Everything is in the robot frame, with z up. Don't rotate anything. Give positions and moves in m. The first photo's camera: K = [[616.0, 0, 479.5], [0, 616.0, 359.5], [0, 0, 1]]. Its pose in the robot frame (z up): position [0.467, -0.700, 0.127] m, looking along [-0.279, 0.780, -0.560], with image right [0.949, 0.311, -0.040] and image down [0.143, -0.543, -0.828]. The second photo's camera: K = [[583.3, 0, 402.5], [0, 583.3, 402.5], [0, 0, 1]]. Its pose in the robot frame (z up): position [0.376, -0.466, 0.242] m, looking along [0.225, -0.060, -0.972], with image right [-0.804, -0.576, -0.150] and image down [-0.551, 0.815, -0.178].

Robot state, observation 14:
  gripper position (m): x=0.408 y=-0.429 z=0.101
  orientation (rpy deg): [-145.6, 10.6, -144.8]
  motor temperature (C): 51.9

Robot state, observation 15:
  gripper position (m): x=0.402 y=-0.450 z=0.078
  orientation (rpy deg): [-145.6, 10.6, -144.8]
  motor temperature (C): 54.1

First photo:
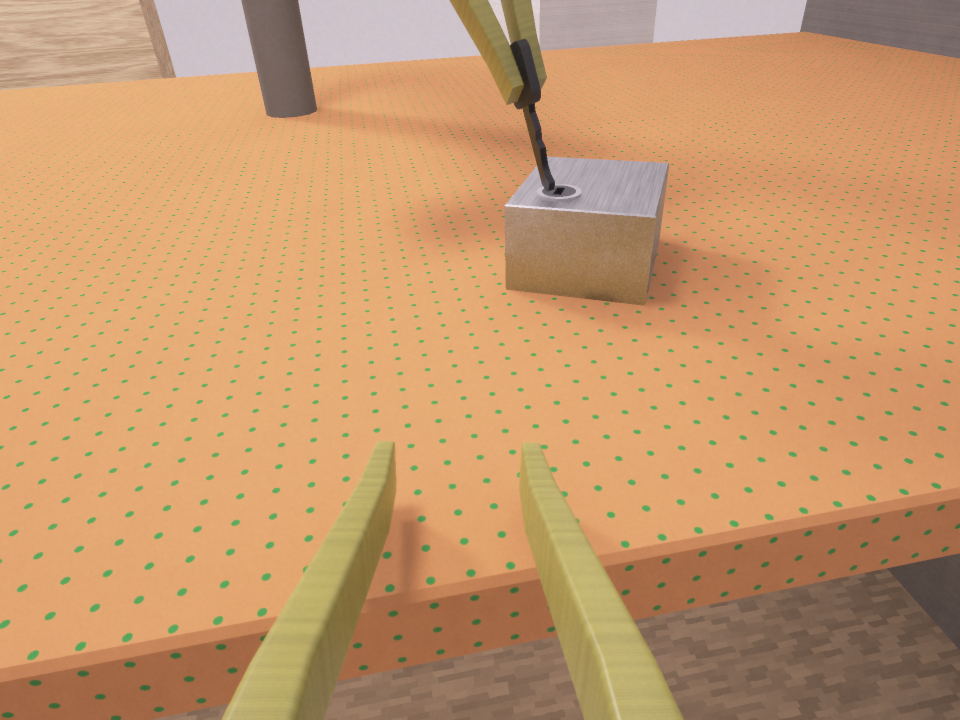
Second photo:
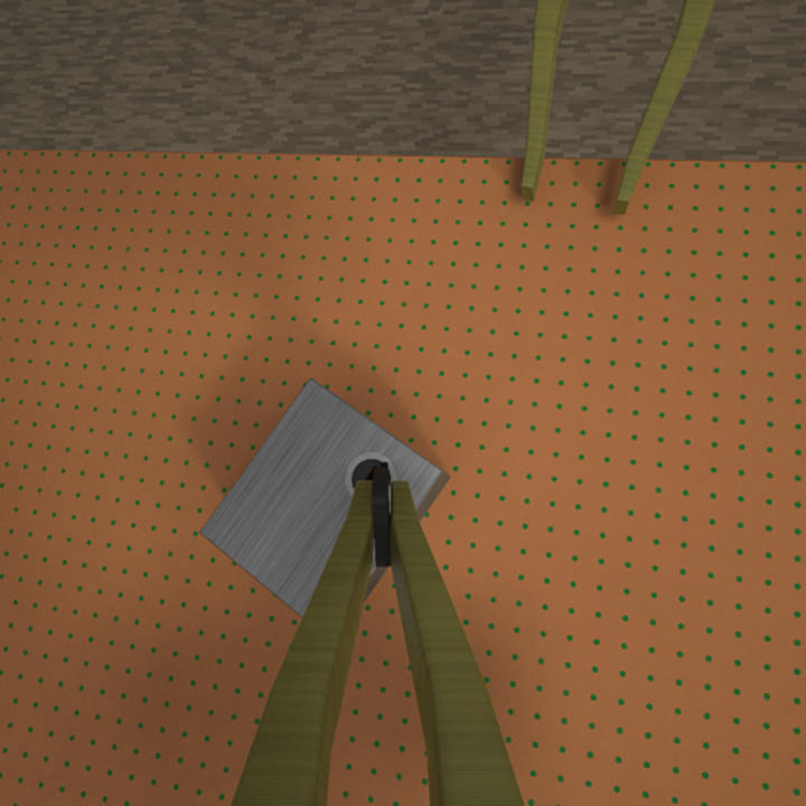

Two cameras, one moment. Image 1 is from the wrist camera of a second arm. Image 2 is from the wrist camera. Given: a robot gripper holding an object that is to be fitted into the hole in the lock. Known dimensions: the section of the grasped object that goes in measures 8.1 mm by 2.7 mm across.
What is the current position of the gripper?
x=0.402 y=-0.450 z=0.078
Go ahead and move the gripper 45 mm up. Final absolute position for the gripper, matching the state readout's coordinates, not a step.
x=0.402 y=-0.450 z=0.123
